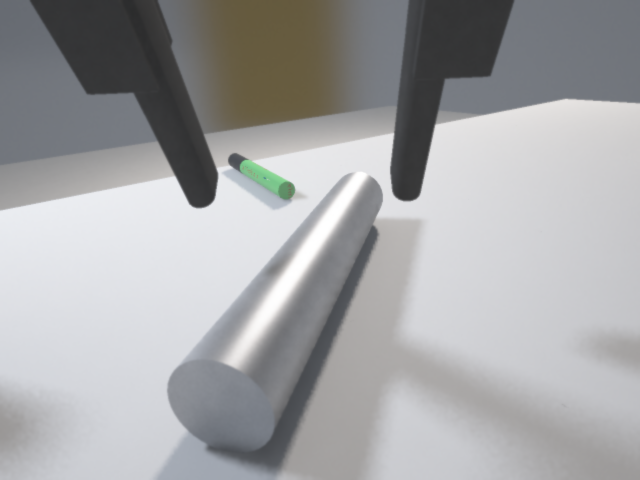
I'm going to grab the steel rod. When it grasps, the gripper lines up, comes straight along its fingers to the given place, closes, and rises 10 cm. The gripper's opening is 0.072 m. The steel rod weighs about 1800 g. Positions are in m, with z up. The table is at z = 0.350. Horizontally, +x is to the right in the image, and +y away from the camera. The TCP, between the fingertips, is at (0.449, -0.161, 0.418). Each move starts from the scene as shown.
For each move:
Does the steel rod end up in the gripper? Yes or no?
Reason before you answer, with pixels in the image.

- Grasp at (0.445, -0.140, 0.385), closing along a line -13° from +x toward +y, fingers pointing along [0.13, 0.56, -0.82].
Open fingertips: (232, 234) and (375, 242)
Their height above the table: 0.035 m
Way in: clear.
The fingers overlap it by 0.010 m from their tips.
They meet a corner or a slope.
That's too steep for friction to hold.
Answer: No

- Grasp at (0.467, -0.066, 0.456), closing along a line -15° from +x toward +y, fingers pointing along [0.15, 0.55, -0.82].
Open fingertips: (277, 74) and (399, 70)
Their height above the table: 0.106 m
Way in: clear.
Between the pads: nothing. They close 0.077 m short of it.
Answer: No
